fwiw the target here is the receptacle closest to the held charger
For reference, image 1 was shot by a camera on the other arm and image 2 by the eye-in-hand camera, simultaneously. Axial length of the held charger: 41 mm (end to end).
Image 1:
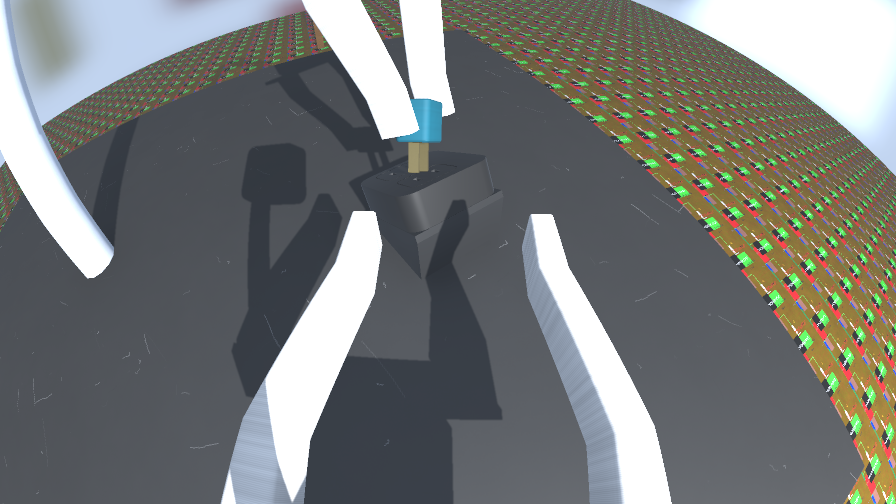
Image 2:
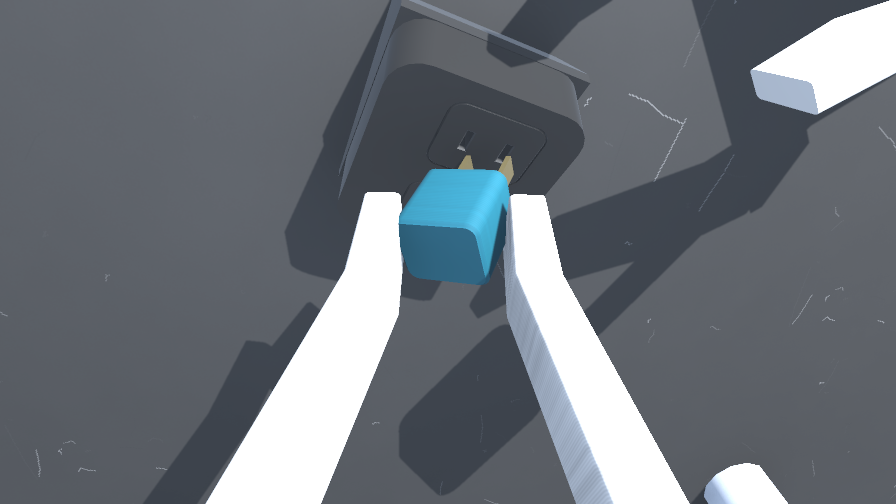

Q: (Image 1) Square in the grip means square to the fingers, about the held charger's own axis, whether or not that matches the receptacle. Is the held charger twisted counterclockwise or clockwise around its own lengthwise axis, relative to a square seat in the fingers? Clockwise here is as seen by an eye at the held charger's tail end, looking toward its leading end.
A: Counterclockwise
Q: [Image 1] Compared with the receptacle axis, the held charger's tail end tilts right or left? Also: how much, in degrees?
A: Right, 19 deg
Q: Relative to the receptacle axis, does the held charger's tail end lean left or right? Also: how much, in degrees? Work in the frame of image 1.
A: Right, 19 deg
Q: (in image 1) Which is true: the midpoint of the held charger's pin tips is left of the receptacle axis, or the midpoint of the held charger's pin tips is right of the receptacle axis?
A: Left
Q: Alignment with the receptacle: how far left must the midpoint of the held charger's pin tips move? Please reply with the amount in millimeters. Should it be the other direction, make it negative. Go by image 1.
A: -4.1
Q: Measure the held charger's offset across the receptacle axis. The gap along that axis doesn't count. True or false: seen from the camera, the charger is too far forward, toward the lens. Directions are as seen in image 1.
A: False
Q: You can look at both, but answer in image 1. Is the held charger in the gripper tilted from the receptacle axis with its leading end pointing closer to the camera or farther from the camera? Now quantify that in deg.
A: Closer, 10 deg
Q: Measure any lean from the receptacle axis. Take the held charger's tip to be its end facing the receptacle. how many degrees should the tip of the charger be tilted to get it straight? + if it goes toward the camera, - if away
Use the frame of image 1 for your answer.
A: -10°
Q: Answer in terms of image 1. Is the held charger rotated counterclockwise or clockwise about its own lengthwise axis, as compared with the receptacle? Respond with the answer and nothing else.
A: Counterclockwise
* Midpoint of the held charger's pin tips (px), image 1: (418, 172)
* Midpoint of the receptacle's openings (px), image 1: (426, 174)
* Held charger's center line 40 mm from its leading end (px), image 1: (420, 103)
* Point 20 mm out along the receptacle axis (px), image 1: (416, 142)
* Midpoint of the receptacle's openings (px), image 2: (485, 147)
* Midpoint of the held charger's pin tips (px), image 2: (490, 164)
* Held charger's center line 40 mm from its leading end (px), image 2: (442, 251)
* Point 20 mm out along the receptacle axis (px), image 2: (487, 196)
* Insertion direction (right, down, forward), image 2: [0.02, -0.79, 0.61]
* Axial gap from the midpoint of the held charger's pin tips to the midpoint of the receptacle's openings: 2.7 mm
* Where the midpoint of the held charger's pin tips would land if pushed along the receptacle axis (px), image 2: (489, 158)
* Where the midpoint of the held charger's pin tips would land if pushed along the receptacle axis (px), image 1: (419, 176)
